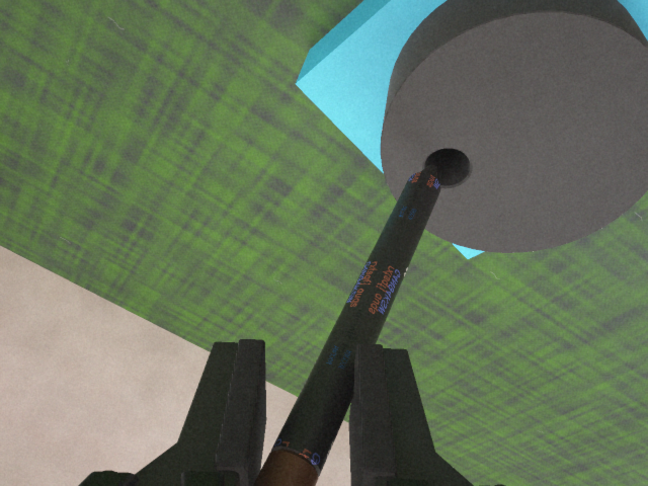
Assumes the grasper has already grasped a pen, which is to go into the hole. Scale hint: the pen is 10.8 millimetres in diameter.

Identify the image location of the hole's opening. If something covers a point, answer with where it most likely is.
(447, 168)

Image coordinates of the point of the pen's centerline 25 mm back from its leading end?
(414, 207)

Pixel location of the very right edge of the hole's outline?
(470, 168)

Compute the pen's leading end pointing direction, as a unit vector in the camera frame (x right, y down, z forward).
[0.38, -0.63, 0.67]

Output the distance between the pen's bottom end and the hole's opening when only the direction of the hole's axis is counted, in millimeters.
3.8 mm

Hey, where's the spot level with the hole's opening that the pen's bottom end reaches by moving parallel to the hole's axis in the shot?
(434, 157)

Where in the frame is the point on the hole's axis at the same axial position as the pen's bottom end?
(447, 175)

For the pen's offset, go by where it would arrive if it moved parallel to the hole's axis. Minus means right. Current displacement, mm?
4.1 mm

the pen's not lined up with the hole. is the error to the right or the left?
to the left

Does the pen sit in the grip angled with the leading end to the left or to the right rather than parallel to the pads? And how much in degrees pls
Right, 21°

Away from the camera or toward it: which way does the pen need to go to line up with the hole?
away

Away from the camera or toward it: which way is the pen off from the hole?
toward

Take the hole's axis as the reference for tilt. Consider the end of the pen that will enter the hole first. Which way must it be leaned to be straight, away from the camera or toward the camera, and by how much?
Toward the camera, 2°

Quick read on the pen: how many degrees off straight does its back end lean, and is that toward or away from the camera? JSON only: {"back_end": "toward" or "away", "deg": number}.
{"back_end": "toward", "deg": 2}

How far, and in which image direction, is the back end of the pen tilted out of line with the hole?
13° to the left

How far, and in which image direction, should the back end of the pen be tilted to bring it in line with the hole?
13° to the right
